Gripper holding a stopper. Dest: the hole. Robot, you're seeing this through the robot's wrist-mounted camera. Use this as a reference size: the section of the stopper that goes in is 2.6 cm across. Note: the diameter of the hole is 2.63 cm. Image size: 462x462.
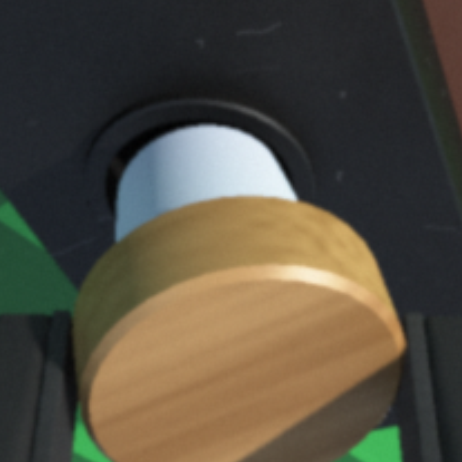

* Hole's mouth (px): [199, 193]
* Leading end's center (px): [200, 196]
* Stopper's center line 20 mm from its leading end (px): [224, 298]
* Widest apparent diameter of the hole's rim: 189 px
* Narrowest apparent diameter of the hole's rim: 138 px
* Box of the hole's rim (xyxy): [104, 119, 294, 258]
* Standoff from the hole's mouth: 6.3 mm
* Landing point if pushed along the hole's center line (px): [202, 163]
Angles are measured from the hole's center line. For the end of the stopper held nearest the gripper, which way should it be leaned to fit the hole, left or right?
left
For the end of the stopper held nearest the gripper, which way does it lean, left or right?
right
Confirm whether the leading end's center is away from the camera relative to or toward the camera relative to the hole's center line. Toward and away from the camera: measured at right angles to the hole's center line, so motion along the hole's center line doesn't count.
Toward
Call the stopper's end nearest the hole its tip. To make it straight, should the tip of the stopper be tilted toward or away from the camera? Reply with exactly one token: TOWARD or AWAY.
TOWARD
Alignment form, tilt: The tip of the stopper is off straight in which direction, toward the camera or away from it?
The tip is off straight by 6.6° away from the camera.
